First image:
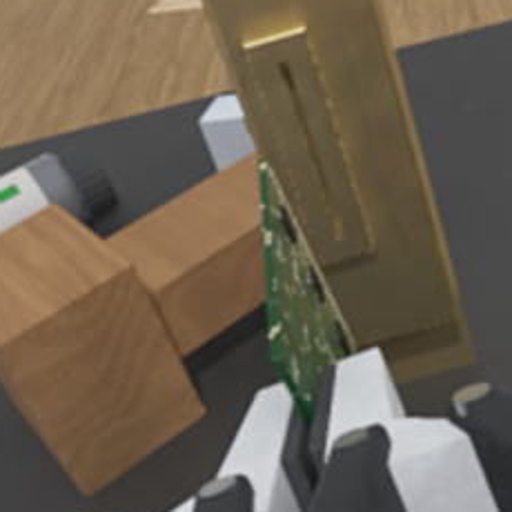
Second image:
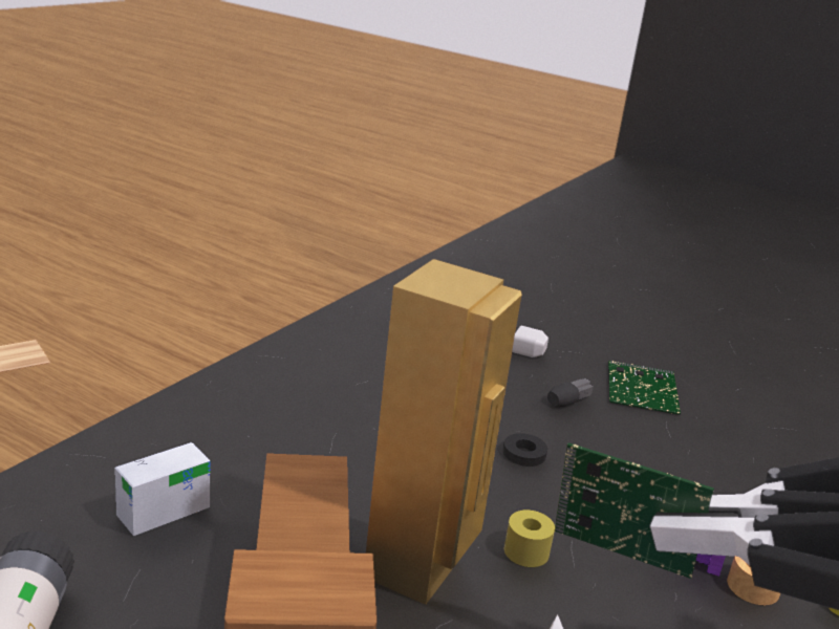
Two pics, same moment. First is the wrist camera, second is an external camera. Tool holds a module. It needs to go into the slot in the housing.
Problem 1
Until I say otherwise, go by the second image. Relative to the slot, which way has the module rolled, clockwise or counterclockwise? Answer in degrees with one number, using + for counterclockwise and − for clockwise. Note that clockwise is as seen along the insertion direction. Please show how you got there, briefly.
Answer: Across its leading end, its midline runs from (554, 529) to (567, 444)
Matched to the slot, that would run from (553, 531) to (568, 441)
So it's rolled about 5° counterclockwise
So: 5
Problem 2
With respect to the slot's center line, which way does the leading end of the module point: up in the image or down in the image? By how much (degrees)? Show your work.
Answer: Leading end at (560, 488)
30 mm back along its center line: (629, 510)
If it were straight, that would be at (628, 513)
The difference has a component of 2.6 px up in the image
At about 2.42 px/mm, that's 2.6 / 2.42 = 1.1 mm
Its back end leans asin(1.1 / 30) = 2° that way, so its leading end points down in the image
So: down, 2 deg
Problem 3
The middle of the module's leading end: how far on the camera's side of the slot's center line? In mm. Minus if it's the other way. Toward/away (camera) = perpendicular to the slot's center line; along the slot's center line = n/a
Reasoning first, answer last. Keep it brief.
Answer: The second image: leading end at (560, 488), slot at (489, 450)
The first image: leading end at (308, 257), slot at (313, 155)
Let g be the gap along the axis, d the offset away from the second image's camera, and s the offset downward in the second image
s ≈ 4.4 mm
In the second image it looks 34.0 mm out along the axis: 0.97 g + 0.26 d = 34.0
In the first image it looks -3.8 mm across the axis (right is positive): 0.9 d - 0.43 s = -3.8
Solving: g = 35.6 mm, d = -2.1 mm
So: 2.1
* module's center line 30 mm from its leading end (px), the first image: (321, 349)
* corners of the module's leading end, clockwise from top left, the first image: (258, 161), (266, 158), (353, 341), (346, 343)
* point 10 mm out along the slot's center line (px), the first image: (316, 177)
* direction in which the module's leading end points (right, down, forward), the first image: [-0.13, -0.50, 0.86]
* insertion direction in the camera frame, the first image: [-0.12, -0.53, 0.84]
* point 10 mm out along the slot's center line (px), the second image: (510, 458)
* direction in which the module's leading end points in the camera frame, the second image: [-0.90, -0.25, 0.36]
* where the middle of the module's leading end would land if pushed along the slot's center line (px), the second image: (484, 459)
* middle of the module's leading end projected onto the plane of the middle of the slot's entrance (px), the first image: (299, 169)
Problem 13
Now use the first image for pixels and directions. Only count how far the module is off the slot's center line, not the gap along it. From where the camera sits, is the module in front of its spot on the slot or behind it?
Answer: behind
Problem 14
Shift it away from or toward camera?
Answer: Toward
